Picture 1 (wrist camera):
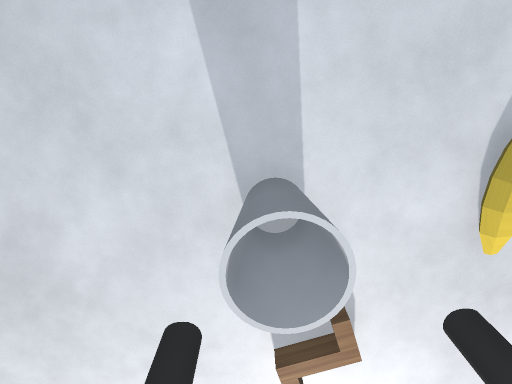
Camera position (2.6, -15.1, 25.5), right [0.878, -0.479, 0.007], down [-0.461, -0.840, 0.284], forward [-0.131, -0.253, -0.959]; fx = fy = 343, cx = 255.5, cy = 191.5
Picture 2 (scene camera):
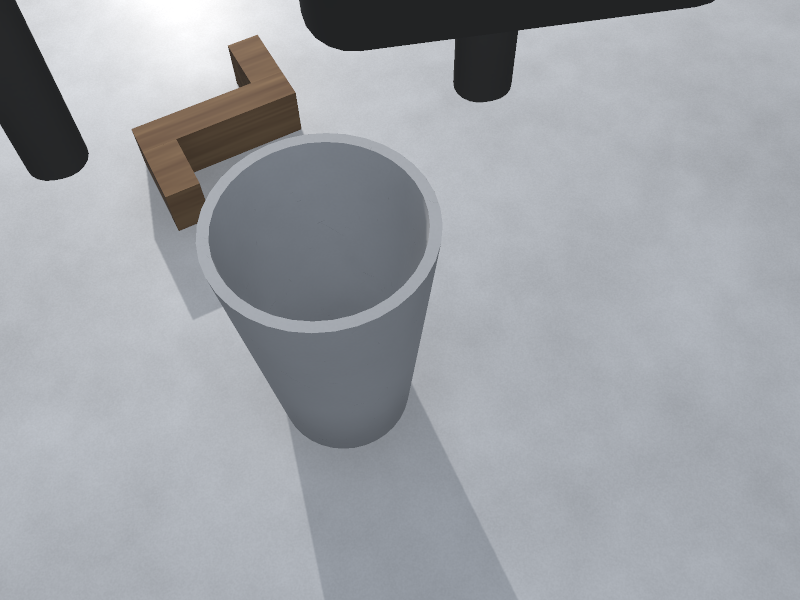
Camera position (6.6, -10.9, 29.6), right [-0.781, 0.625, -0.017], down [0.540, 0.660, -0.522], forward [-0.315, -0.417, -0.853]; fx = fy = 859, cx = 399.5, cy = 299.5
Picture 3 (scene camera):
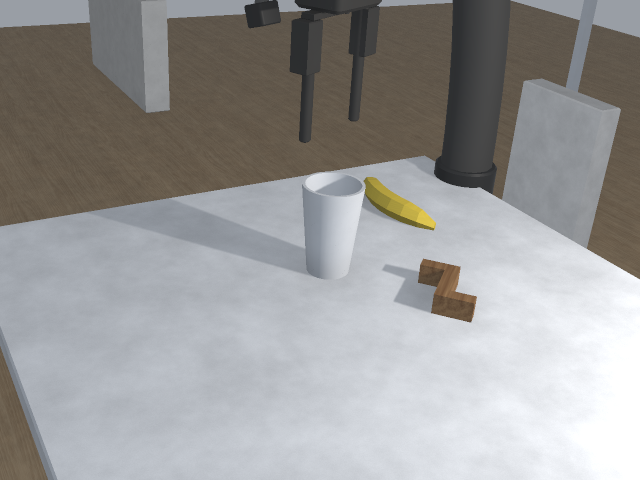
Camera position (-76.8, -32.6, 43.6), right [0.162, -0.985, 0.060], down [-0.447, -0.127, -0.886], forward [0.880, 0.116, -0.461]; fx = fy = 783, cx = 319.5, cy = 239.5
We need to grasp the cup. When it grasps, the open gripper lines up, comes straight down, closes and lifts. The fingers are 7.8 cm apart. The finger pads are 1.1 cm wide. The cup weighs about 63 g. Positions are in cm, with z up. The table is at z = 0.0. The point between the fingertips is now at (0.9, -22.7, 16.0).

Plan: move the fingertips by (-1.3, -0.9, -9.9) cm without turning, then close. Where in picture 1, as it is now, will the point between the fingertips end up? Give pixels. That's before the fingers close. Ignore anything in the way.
(278, 239)

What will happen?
It's held firmly, and lifts cleanly.

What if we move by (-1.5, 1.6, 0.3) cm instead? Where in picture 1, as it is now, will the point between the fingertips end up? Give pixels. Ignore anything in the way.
(257, 313)

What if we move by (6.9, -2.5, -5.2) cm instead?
(458, 232)
